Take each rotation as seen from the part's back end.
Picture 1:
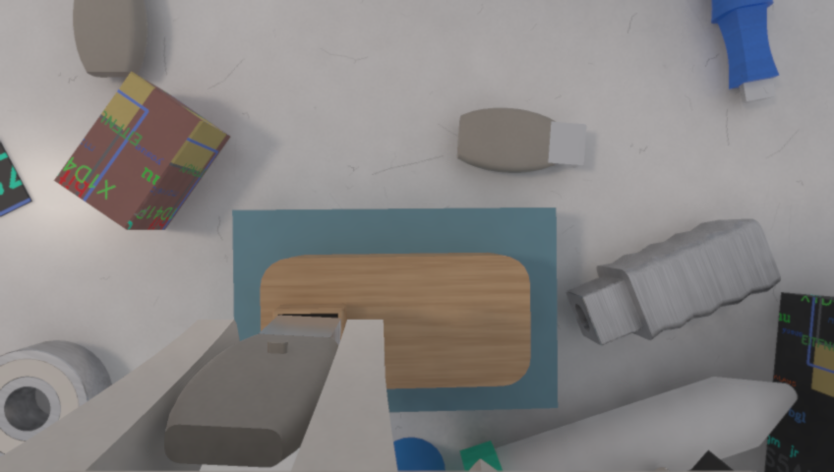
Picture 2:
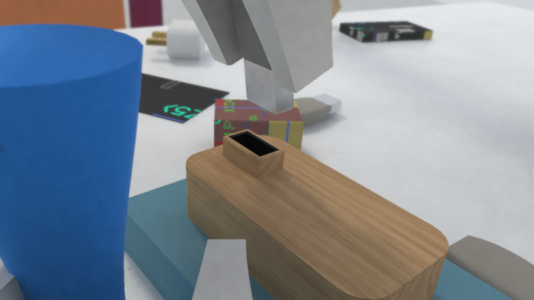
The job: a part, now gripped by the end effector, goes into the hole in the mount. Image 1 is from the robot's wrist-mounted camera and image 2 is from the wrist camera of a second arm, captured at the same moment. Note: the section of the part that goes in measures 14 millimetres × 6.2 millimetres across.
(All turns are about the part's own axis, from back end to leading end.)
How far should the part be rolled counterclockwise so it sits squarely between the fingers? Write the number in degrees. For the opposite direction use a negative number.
3.0
